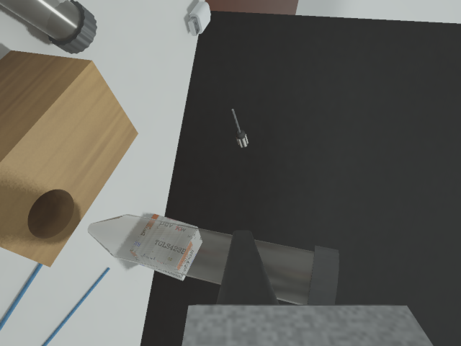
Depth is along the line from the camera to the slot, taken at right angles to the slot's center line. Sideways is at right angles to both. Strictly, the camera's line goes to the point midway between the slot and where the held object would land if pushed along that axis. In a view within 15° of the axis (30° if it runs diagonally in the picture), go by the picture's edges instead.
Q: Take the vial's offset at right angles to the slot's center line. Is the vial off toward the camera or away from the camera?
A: away from the camera
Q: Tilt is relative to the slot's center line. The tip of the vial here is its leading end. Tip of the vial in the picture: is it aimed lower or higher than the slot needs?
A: lower
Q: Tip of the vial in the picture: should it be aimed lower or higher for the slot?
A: higher
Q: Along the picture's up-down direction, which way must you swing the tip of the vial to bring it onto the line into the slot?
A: Upward
